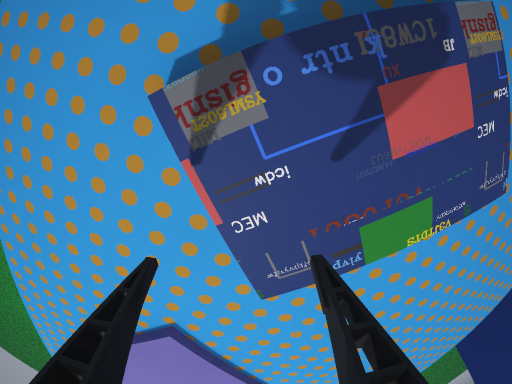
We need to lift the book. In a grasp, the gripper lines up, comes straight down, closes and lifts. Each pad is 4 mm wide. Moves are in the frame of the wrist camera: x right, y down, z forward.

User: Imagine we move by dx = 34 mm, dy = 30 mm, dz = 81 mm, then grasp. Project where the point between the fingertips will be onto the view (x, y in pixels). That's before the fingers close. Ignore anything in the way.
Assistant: (288, 270)

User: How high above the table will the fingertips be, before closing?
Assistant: 6 mm

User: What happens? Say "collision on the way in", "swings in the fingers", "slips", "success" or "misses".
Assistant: slips

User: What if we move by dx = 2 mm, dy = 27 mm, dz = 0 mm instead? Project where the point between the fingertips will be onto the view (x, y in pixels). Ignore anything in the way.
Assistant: (237, 320)

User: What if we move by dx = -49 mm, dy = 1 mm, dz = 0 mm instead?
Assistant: (123, 258)

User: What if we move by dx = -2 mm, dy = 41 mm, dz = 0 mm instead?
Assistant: (229, 345)

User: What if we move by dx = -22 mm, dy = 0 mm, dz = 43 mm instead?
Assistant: (201, 241)
